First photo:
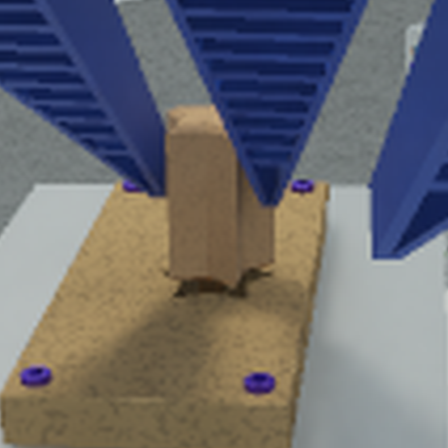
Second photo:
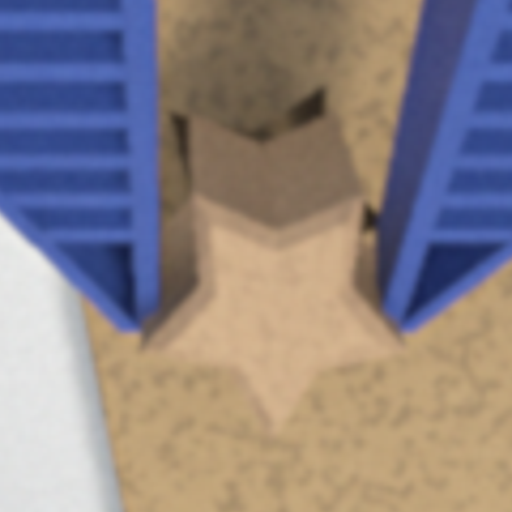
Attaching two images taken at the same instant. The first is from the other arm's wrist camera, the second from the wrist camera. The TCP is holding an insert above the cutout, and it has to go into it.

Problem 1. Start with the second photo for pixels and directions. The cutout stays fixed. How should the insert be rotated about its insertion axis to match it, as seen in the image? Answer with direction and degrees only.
counterclockwise 10 degrees
